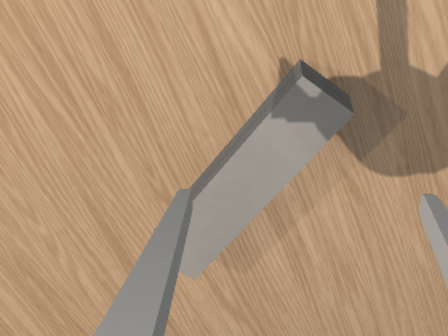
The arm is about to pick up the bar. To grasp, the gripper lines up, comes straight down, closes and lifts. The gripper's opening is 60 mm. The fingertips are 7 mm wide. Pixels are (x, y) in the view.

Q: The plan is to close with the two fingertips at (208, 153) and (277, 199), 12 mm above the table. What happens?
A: It's held firmly, and lifts cleanly.
